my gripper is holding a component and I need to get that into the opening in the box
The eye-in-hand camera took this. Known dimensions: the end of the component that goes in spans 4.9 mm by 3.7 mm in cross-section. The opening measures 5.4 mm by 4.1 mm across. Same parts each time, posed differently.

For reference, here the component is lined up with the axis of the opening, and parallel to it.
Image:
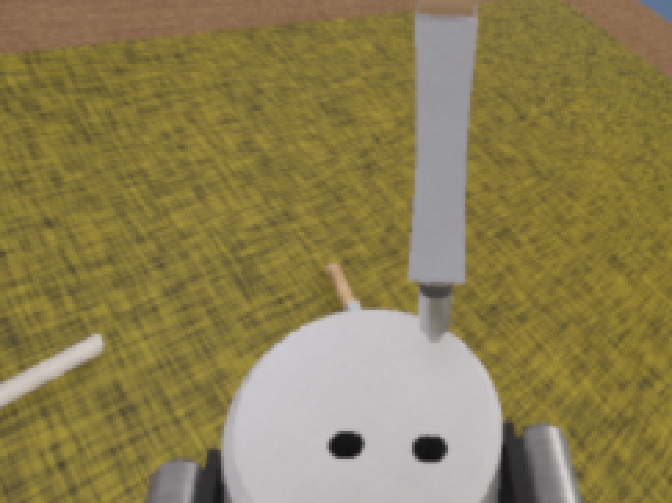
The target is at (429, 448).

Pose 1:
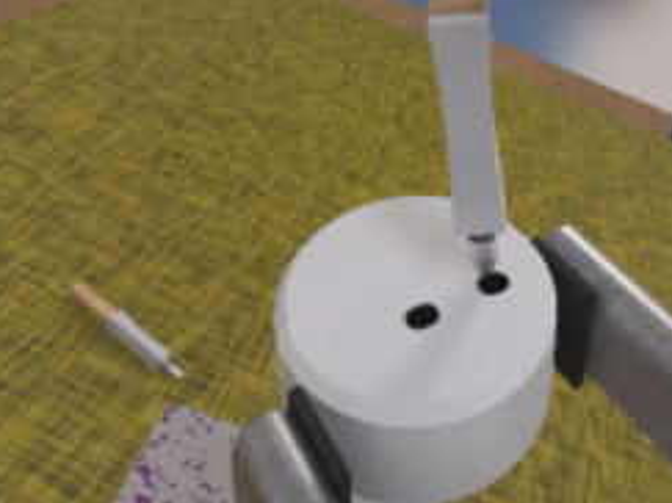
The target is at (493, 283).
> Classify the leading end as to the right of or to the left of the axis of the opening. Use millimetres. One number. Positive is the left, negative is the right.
1.5
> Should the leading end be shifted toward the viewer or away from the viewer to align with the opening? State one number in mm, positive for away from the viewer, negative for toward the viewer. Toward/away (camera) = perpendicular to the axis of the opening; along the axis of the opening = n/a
-2.0
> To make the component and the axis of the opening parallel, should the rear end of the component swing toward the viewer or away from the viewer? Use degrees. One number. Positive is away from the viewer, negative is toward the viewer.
10
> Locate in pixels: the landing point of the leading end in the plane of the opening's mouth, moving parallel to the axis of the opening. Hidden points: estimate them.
(484, 273)

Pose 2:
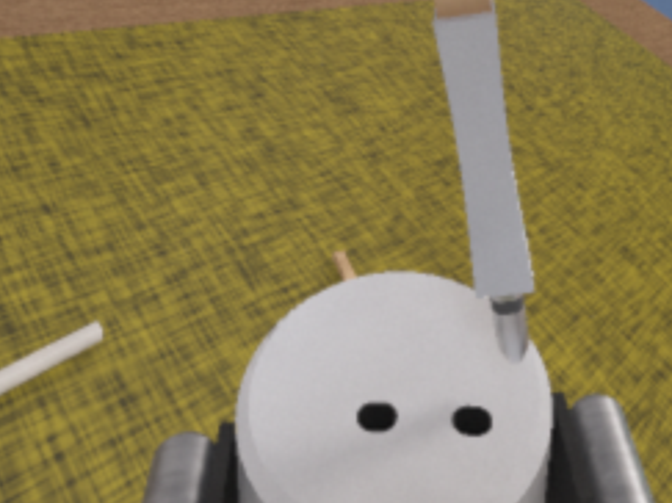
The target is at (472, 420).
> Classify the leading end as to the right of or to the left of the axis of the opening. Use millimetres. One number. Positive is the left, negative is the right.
-5.7
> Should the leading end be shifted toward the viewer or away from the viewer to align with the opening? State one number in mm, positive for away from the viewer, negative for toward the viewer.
-6.7
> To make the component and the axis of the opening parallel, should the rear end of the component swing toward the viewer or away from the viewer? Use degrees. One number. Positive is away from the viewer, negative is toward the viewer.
-3
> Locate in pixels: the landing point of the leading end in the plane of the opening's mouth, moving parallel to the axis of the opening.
(513, 384)

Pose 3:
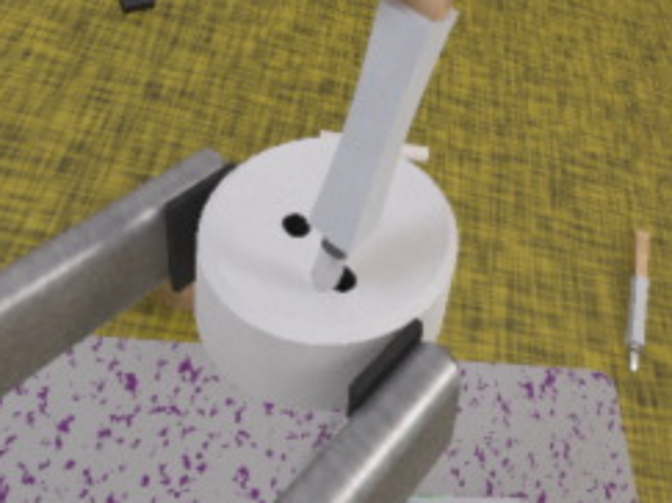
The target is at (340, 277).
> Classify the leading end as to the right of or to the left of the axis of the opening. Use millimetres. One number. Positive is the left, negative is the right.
3.0
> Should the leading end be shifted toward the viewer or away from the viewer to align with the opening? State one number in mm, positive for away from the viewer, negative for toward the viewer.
3.0
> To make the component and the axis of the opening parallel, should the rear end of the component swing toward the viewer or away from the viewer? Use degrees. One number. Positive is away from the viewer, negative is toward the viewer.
0
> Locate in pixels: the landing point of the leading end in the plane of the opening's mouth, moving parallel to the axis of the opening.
(320, 291)
